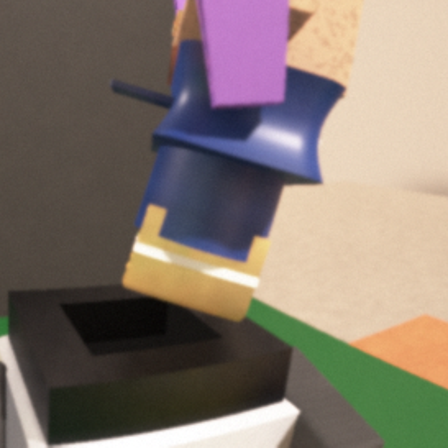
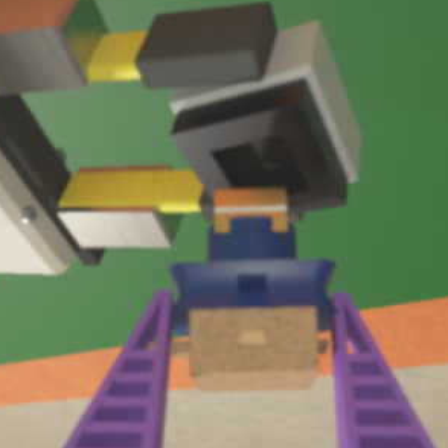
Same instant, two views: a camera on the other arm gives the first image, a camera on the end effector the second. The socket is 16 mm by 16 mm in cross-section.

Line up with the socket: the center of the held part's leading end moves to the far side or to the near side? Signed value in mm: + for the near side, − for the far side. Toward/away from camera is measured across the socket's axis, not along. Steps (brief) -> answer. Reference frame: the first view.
The first view: leading end at [178, 293], socket at [136, 321]
The second view: leading end at [250, 203], socket at [260, 171]
Let g be the gap along the axis, d the offset away from the first view's camera, and s the offset to the right in the first view
s ≈ 4.9 mm
In the first view it looks 3.5 mm out along the axis: 0.92 g + 0.4 d - 0.01 s = 3.5
In the second view it looks -0.7 mm across the axis (right is positive): 0.99 d + 0.13 s = -0.7
Solving: g = 4.4 mm, d = -1.4 mm
So: -1.4

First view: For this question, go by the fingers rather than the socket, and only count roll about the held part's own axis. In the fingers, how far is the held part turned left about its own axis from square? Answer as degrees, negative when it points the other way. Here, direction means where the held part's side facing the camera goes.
-1

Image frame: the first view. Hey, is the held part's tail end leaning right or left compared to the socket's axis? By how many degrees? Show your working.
Leading end at [178, 293]
20 mm back along its center line: [231, 135]
If it were straight, that would be at [187, 128]
The difference has a component of 45.8 px right
At about 8.36 px/mm, that's 45.8 / 8.36 = 5.5 mm
Its tail end leans asin(5.5 / 20) = 16° that way, so its leading end points left
So: Right, 16°

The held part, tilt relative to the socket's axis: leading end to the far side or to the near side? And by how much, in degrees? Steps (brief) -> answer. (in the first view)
If it were straight, the held part would be seen about 70° from end-on
It's seen about 81° from end-on
Its tail end leans 81 - 70 = 11° to the far side, so its leading end points to the near side
So: Near side, 11°

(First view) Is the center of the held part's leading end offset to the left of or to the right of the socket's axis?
Right

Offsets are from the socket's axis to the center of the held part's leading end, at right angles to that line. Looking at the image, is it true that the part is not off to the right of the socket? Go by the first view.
No

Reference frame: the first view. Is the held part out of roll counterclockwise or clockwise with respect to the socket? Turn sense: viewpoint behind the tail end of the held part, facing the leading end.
Clockwise

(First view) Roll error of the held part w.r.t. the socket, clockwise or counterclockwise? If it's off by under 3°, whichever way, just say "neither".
Clockwise
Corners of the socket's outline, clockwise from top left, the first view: [58, 304], [169, 293], [223, 337], [92, 356]
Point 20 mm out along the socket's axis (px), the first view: [144, 165]
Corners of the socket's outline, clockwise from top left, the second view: [209, 151], [282, 134], [310, 191], [241, 204]
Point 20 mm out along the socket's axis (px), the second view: [245, 247]
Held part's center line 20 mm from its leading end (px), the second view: [252, 294]
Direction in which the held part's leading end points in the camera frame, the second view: [-0.02, -0.95, 0.31]
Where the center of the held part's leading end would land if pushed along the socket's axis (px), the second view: [254, 187]
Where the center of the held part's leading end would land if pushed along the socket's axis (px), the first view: [175, 327]

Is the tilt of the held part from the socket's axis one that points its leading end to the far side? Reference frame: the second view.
No

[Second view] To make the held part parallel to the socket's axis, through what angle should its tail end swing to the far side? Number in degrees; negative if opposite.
-15
